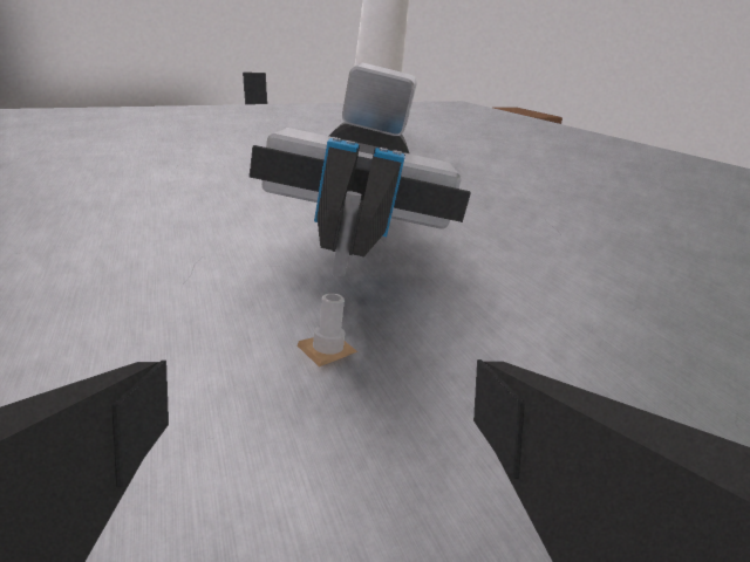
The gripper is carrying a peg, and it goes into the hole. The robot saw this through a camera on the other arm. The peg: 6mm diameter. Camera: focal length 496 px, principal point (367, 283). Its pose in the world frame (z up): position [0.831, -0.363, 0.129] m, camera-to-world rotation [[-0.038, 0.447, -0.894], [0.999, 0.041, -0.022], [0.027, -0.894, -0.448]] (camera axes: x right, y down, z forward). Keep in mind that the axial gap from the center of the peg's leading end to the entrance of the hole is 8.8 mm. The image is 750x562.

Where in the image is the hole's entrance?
(333, 297)
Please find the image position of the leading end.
(337, 277)
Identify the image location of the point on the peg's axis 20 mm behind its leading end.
(346, 234)
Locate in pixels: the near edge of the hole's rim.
(332, 300)
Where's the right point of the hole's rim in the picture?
(341, 298)
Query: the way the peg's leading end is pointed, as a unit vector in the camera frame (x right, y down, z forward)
[-0.20, 0.91, 0.37]
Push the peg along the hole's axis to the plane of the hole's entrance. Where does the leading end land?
(335, 295)
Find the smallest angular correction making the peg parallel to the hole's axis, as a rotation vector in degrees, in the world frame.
[5, 0, 0]
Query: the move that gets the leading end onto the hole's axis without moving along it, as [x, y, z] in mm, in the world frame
[2.1, -0.8, 0.2]
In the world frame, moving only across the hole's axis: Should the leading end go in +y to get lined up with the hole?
No
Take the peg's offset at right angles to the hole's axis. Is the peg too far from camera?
Yes
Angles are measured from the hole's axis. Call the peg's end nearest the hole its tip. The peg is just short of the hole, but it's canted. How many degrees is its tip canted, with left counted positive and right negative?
+5°
